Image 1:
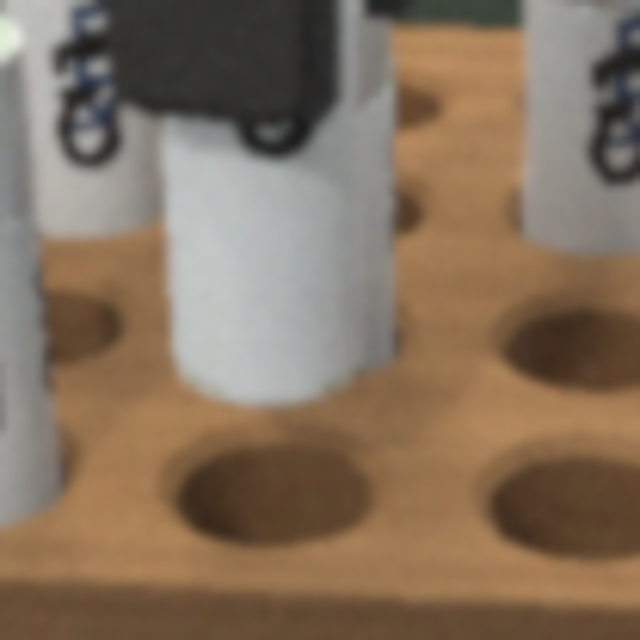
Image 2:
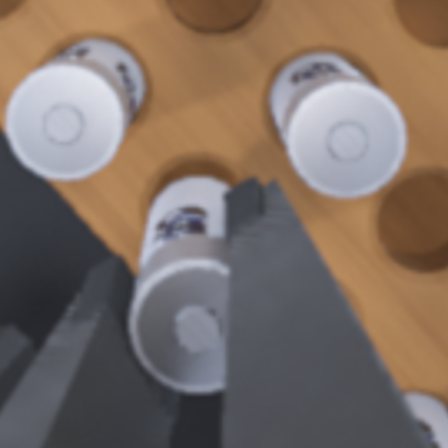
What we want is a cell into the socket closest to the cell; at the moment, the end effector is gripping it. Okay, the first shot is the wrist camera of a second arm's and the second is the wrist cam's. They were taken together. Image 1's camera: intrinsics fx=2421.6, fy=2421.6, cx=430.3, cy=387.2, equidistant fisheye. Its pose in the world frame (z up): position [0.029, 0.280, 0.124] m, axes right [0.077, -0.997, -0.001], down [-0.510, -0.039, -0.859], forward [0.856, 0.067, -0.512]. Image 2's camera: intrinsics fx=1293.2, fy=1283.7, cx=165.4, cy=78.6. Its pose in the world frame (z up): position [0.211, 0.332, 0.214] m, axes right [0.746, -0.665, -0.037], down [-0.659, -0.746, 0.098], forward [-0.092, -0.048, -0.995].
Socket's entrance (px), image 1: (274, 481)
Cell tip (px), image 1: (269, 360)
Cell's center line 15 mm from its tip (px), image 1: (264, 179)
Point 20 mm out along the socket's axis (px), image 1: (265, 251)
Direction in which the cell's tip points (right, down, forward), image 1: [-0.01, 0.86, 0.51]
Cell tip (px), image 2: (199, 226)
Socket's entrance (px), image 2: (199, 210)
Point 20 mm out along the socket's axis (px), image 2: (198, 240)
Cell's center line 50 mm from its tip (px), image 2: (198, 327)
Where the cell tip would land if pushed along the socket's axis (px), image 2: (199, 211)
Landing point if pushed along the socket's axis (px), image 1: (274, 481)
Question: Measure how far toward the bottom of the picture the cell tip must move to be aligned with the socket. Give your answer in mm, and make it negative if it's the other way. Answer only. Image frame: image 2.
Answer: 0
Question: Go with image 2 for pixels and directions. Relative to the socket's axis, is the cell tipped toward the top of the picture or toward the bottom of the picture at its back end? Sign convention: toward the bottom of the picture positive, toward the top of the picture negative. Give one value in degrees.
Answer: 0
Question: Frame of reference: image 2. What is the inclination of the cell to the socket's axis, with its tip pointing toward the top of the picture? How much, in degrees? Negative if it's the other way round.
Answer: 0
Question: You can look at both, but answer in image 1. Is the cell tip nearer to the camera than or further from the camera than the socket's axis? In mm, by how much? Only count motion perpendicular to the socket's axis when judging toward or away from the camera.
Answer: 0 mm
